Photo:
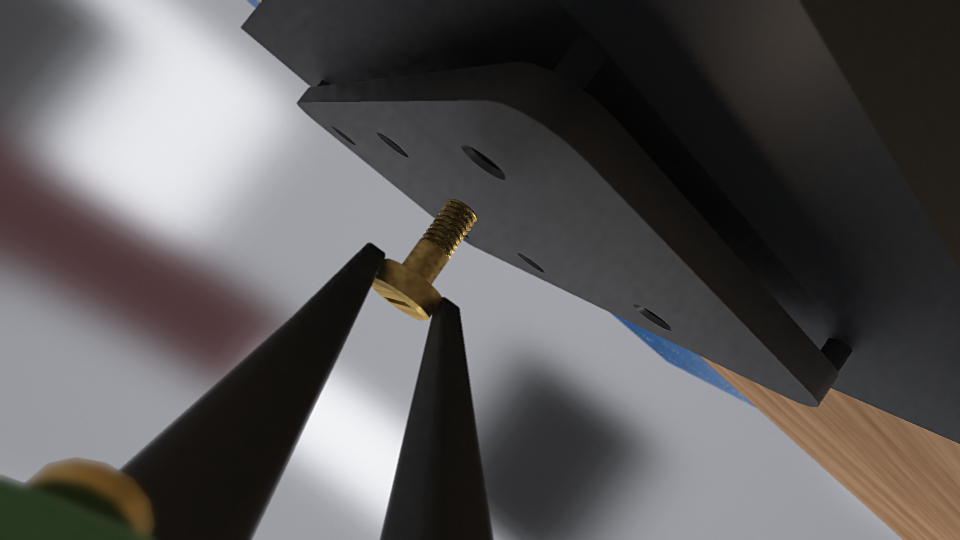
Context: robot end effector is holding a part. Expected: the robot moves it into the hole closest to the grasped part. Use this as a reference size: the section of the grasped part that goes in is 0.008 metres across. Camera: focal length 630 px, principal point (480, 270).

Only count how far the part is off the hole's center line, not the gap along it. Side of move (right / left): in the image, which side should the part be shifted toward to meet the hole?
Left
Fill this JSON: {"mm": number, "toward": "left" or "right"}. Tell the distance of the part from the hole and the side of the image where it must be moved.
{"mm": 2, "toward": "left"}
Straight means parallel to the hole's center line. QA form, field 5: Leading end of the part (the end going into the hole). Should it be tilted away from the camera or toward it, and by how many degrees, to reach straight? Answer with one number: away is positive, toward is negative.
-12°
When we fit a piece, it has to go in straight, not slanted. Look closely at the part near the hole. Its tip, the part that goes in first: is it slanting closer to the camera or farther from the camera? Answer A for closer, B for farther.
B
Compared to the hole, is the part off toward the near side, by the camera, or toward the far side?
Toward the far side, 13 mm.
